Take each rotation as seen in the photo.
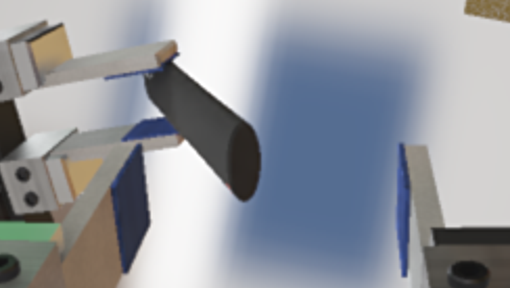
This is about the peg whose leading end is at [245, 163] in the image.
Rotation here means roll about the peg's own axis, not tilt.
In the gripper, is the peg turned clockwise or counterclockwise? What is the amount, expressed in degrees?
12° clockwise
